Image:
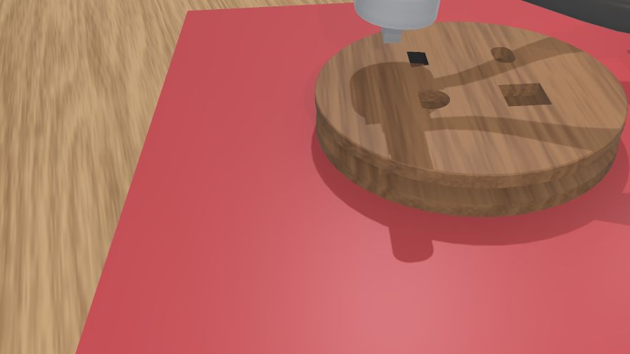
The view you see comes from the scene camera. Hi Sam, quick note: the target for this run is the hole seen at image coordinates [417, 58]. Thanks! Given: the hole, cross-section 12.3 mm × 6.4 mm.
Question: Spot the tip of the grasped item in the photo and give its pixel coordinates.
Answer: (390, 35)

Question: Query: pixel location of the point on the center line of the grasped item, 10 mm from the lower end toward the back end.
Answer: (394, 9)

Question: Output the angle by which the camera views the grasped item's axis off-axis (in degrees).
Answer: 62°

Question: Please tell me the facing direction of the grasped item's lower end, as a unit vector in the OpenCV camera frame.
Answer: [-0.08, 0.75, 0.66]

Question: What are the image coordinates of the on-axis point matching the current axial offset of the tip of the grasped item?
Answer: (419, 34)

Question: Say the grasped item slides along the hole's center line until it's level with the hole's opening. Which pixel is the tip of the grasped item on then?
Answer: (389, 59)

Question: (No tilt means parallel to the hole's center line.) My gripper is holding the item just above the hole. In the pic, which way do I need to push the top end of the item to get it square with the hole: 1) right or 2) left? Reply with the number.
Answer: 2

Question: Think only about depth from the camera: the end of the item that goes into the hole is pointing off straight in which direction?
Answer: Away from the camera

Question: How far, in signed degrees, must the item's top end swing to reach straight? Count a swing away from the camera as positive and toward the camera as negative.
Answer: +3°

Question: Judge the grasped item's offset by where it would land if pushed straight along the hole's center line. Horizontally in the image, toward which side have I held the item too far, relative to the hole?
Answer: The left.

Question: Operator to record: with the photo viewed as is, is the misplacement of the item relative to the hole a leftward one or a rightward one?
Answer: Leftward
